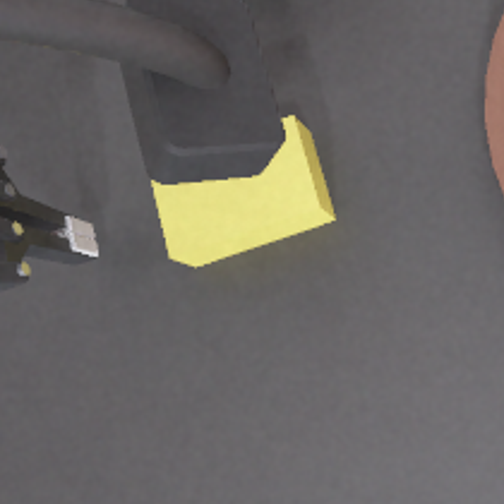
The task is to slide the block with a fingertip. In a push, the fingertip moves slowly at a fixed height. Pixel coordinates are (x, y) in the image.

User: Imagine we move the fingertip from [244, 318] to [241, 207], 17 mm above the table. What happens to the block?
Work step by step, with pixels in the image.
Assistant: In the image, it goes mostly up.
The center of mass is at [244, 191]. Projected to the push's height, it's at [239, 188].
The push's line passes through the center of mass.
Pushing up, through the center of mass, slides it with almost no turn.
Answer: It slides along with almost no turn.
